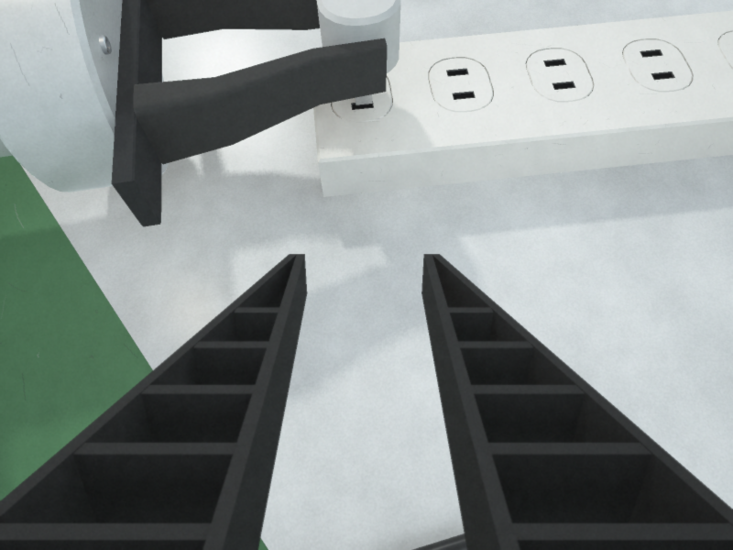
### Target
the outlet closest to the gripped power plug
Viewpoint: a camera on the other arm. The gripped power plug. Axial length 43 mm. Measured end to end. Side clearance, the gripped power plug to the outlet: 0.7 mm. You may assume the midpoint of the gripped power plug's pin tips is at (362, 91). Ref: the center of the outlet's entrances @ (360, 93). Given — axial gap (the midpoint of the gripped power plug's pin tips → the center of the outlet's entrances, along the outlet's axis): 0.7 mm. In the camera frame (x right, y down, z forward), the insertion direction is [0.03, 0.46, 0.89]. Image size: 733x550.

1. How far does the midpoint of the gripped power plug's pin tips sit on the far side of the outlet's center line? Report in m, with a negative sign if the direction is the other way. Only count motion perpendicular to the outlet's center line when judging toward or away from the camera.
0.0002
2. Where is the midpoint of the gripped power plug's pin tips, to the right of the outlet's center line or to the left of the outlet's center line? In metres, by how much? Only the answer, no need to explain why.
right, 0.0006 m
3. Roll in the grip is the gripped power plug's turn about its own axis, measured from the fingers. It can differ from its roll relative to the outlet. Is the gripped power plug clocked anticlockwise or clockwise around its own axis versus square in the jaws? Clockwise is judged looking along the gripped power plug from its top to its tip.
clockwise
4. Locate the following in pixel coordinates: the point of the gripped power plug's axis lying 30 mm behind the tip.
(359, 22)
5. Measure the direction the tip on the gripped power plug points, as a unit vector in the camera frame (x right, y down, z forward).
[0.03, 0.46, 0.89]
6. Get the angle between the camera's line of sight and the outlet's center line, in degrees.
47°
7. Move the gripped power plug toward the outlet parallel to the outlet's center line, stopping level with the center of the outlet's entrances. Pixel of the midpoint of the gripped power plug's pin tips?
(362, 93)
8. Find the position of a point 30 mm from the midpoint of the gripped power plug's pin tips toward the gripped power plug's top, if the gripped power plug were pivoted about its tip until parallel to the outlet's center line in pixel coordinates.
(359, 22)
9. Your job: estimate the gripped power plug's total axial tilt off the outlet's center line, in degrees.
0°
